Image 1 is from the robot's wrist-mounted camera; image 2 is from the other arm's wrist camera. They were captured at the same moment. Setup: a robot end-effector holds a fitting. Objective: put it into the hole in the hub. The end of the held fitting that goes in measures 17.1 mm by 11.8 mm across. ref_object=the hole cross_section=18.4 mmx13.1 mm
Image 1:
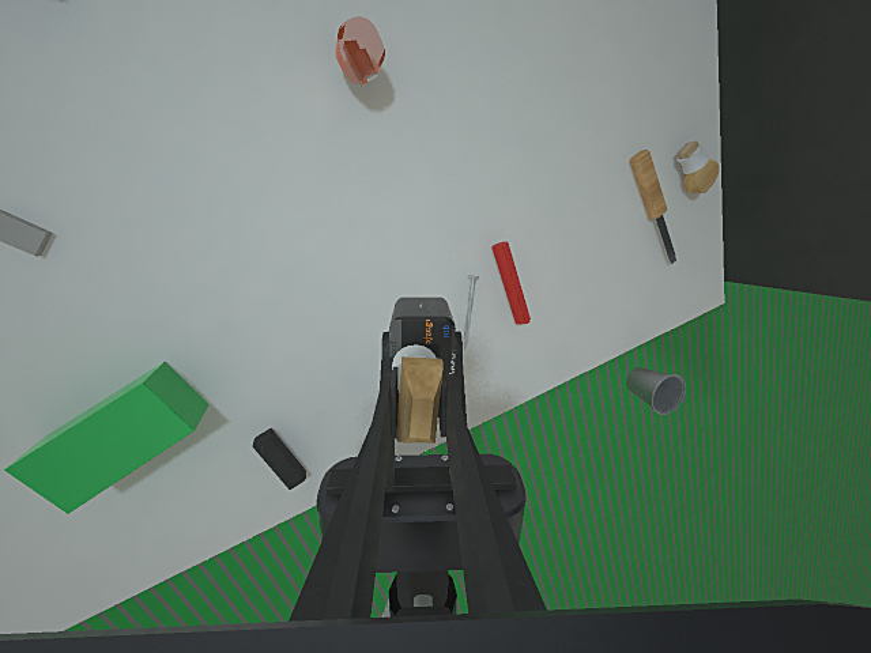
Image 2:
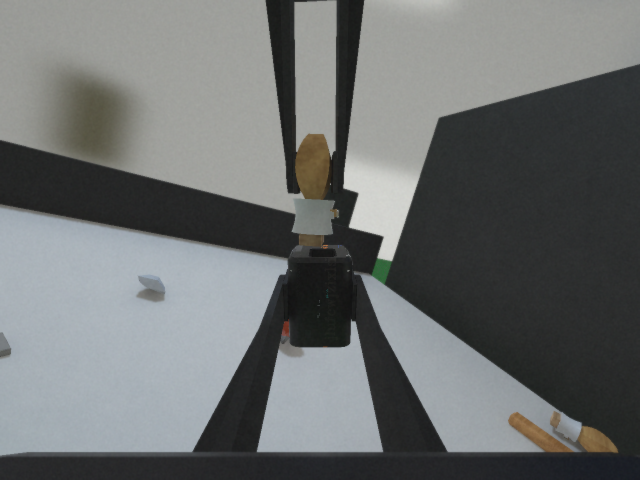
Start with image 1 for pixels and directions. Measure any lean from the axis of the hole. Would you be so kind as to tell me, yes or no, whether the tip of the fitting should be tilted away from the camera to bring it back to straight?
No
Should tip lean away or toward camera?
toward
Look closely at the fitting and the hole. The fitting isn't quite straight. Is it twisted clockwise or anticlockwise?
clockwise
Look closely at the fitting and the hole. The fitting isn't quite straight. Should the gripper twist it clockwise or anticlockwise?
anticlockwise
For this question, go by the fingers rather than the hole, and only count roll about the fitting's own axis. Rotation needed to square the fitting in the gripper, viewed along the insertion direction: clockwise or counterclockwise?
Counterclockwise
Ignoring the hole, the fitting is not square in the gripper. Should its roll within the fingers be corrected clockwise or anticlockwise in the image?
Anticlockwise
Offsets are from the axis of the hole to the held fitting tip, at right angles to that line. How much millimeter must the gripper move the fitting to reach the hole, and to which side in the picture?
5.8 mm to the right
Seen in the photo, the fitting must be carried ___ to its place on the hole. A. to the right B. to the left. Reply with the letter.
A
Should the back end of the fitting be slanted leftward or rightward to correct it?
It should be slanted leftward.
